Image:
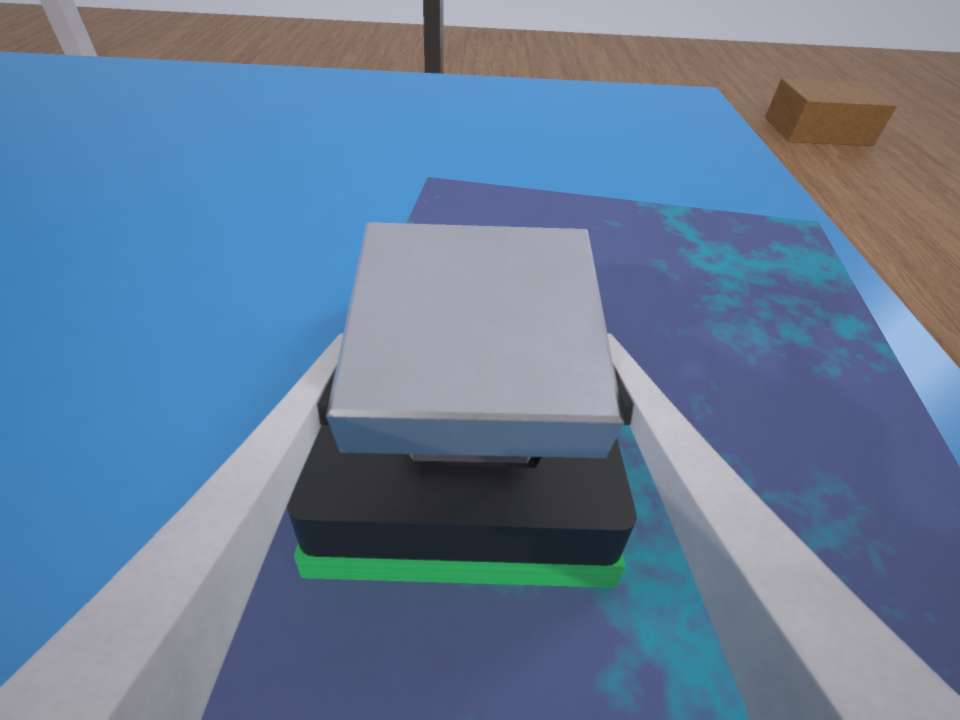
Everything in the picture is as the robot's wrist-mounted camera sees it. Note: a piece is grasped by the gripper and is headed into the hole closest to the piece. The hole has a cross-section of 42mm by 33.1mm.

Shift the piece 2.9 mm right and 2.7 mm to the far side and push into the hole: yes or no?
No. Swing the piece's tail end 13° to the far side, pivoting on its leading end. Then make that move, and guide it straight in.
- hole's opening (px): (479, 436)
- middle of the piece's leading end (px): (470, 426)
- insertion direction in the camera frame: [-0.04, 0.77, 0.64]
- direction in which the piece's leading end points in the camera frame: [-0.03, 0.60, 0.80]
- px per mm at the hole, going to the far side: 2.4
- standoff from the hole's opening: 7.2 mm
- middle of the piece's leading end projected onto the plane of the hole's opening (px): (469, 442)
